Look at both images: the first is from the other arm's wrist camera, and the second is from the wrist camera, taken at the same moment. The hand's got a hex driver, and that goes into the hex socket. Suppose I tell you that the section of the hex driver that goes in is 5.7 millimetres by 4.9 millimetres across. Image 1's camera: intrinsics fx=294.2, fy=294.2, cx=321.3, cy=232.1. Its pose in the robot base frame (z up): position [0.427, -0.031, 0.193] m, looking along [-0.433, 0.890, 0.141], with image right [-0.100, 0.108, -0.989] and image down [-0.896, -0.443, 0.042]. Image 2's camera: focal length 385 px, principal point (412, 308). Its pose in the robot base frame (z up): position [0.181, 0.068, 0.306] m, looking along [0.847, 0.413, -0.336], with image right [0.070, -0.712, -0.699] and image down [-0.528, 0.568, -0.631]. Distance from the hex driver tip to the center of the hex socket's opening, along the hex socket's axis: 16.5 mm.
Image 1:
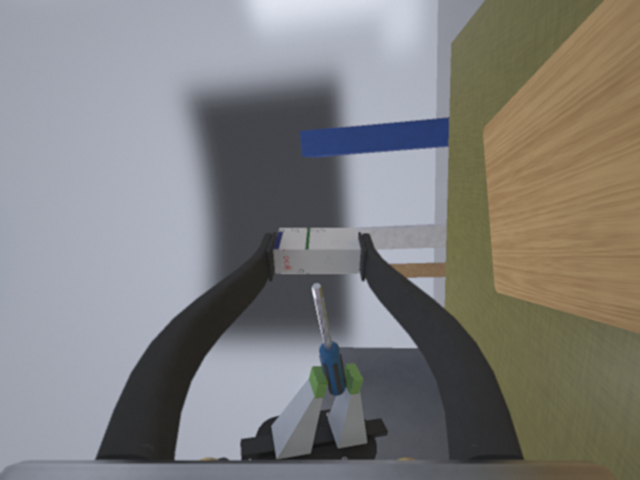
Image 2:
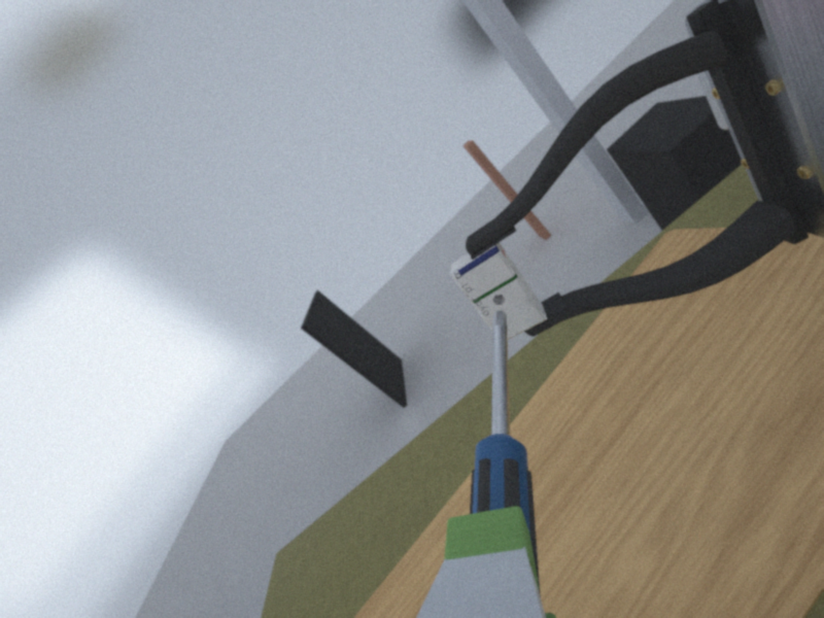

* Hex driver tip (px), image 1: (316, 286)
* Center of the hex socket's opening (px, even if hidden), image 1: (318, 262)
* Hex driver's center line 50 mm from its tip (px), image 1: (326, 337)
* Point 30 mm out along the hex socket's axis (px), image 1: (318, 303)
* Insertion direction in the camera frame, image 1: [0.00, -0.90, -0.45]
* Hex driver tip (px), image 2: (499, 314)
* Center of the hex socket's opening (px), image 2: (499, 299)
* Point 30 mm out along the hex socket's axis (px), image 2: (503, 332)
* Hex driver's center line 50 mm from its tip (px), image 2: (500, 410)
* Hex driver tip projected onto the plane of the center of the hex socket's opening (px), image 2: (497, 297)
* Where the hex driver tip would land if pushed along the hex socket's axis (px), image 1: (316, 262)

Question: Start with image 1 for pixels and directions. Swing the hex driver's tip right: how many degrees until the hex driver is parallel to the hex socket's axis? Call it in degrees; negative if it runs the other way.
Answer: 8

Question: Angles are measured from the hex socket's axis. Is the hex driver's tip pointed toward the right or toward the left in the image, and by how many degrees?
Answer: Toward the left, 8°

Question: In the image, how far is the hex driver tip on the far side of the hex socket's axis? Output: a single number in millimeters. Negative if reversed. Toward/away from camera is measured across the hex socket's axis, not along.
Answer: 0.0

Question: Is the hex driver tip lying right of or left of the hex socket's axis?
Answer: Left

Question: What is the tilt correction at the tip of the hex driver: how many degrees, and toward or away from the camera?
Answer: 8° away from the camera
